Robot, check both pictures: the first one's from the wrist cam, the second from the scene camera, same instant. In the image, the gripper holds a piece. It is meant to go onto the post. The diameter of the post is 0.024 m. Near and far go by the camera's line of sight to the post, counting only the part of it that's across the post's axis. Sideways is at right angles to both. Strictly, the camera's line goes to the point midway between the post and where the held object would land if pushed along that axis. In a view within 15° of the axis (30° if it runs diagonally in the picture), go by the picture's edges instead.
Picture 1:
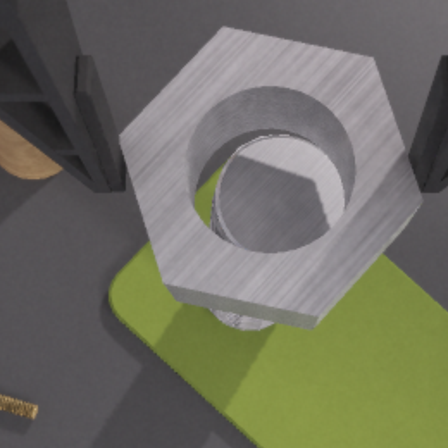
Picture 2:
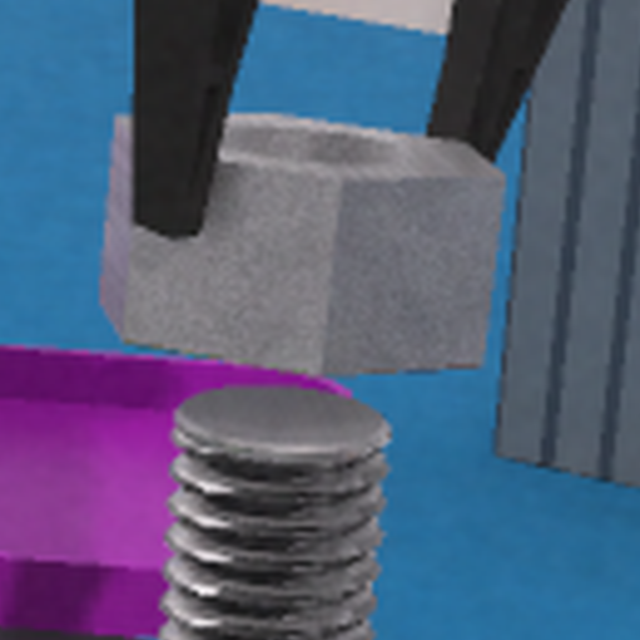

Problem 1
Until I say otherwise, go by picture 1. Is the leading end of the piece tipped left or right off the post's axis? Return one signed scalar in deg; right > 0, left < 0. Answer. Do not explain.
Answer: 4
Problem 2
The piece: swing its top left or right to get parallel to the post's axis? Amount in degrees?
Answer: Right, 4°
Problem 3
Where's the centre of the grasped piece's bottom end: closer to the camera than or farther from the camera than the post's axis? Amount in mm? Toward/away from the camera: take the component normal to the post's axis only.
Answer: Closer, 3.4 mm
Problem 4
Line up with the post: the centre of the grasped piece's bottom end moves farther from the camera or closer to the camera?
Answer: Farther
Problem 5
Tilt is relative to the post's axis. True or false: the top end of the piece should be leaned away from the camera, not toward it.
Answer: True
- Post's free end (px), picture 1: [282, 198]
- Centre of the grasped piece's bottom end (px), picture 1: [269, 201]
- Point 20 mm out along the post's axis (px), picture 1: [296, 164]
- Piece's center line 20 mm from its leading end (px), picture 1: [269, 169]
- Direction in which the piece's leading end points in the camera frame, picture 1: [0.00, 0.13, 0.99]
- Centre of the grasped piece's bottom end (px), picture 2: [287, 335]
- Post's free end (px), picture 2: [282, 414]
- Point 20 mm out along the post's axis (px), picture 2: [296, 232]
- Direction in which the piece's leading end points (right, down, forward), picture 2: [-0.09, 0.94, 0.33]
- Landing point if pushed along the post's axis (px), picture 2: [281, 404]
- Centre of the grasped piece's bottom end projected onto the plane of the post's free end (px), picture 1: [265, 212]
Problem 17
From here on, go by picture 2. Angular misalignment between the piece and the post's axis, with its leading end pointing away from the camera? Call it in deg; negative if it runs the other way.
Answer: -5
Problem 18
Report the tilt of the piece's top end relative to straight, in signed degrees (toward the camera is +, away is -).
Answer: -5°
